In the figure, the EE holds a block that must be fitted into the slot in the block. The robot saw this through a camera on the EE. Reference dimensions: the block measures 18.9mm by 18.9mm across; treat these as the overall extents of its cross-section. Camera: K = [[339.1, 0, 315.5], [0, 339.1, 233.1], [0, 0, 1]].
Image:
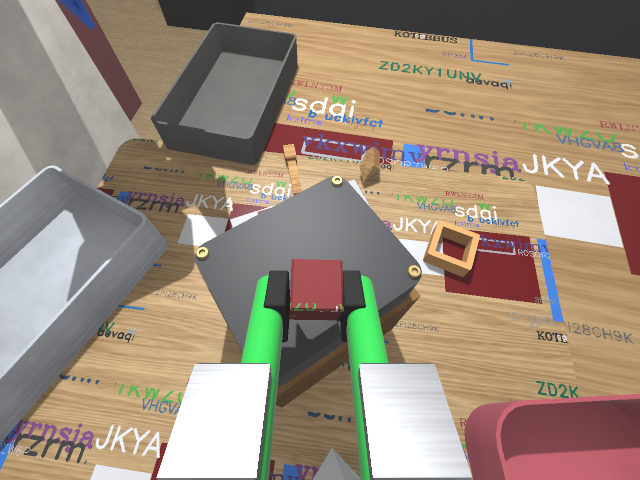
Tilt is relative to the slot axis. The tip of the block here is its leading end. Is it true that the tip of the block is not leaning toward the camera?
Yes
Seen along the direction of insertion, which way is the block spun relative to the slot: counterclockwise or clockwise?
It's spun clockwise.
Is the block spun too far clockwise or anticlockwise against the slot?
clockwise
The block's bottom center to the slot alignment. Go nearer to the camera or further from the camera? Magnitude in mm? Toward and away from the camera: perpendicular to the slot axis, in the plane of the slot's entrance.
Nearer, 0.4 mm
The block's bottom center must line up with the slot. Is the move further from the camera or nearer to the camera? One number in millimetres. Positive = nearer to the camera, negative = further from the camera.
0.4
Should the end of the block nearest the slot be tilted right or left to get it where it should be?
right
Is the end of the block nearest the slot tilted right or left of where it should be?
left
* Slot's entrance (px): (315,311)
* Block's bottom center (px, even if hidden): (312,297)
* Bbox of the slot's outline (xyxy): [286, 284, 344, 341]
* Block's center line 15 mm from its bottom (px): (315,289)
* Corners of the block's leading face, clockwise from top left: (292,277), (332,278), (333,318), (291,317)
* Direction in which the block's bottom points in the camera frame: [-0.08, 0.38, 0.92]
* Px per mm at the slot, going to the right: 2.1
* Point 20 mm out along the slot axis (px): (315,298)
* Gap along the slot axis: 20.2 mm
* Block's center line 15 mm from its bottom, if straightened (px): (312,285)
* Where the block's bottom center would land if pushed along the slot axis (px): (312,310)
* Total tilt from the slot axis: 8 deg
